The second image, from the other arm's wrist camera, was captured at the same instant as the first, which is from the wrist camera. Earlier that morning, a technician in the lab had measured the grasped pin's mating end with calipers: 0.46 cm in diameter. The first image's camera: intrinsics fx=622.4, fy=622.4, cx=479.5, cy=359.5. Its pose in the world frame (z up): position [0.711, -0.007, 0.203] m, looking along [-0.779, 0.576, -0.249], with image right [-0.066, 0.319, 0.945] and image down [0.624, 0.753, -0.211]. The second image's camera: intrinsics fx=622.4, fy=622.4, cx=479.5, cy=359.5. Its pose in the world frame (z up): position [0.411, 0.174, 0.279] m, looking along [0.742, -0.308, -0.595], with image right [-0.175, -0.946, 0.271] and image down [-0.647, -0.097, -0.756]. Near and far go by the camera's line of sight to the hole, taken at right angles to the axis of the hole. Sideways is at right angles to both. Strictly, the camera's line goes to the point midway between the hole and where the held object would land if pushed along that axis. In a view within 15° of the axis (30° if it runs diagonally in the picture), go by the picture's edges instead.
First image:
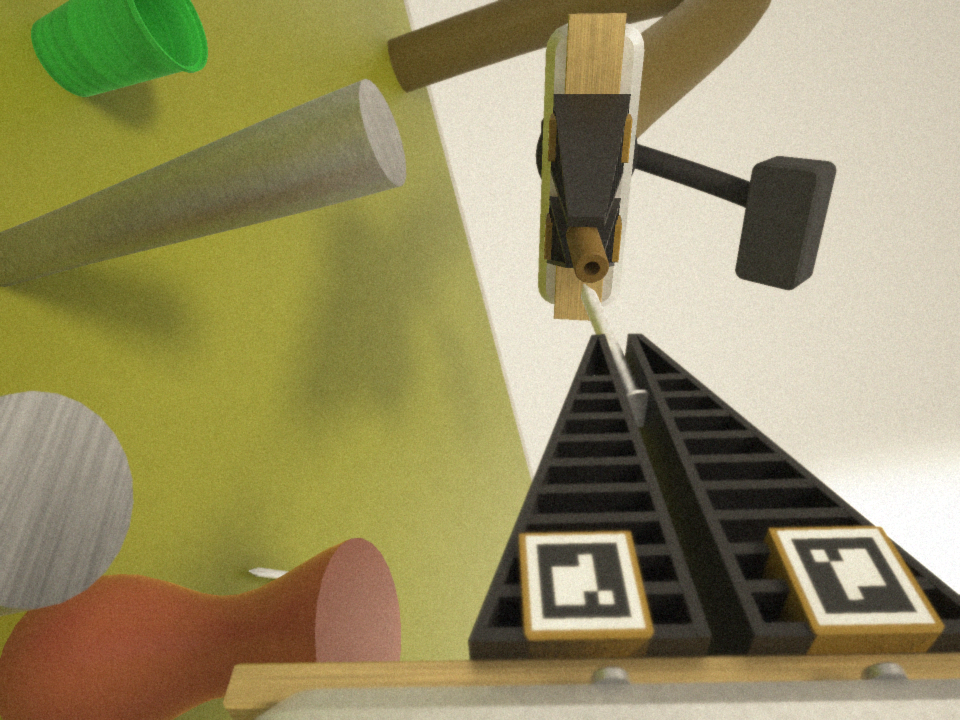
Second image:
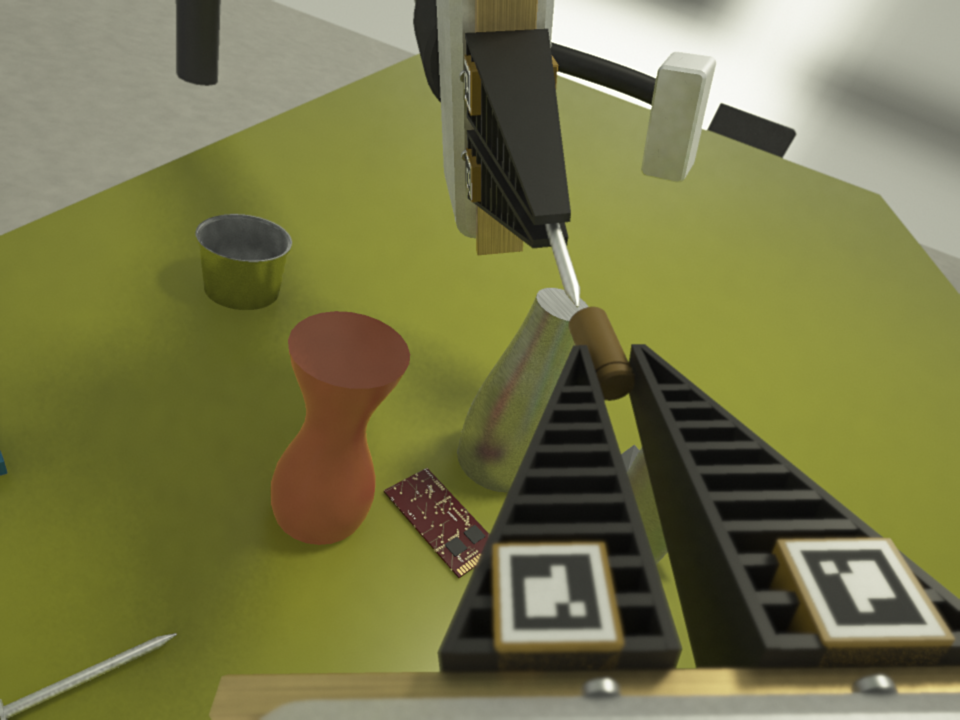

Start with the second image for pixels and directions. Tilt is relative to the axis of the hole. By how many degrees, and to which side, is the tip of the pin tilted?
4° to the left
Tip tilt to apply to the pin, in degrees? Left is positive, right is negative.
-4°
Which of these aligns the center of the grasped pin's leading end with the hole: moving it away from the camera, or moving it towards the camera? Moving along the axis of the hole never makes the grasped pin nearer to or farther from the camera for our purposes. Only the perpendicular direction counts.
Towards
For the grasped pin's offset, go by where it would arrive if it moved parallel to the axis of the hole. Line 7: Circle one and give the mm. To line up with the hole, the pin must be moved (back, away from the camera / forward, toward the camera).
Forward, toward the camera, 3.9 mm
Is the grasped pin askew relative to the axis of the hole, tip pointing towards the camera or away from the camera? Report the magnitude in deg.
Away, 3°
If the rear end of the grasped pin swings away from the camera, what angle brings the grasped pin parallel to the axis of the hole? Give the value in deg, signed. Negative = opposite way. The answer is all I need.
3
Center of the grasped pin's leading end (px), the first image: (583,284)
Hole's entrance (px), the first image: (591,268)
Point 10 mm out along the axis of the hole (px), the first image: (596,284)
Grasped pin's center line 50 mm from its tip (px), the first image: (627,385)
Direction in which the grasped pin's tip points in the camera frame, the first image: [-0.07, -0.57, 0.82]
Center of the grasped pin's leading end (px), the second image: (577,306)
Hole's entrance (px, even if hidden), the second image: (587,321)
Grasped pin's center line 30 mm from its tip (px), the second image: (557,242)
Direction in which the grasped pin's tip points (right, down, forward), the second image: [0.11, 0.75, -0.65]
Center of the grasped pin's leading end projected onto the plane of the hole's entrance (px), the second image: (587,331)
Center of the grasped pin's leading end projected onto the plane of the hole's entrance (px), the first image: (579,267)
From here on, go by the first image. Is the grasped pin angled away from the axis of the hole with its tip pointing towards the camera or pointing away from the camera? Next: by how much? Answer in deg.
Away, 1°
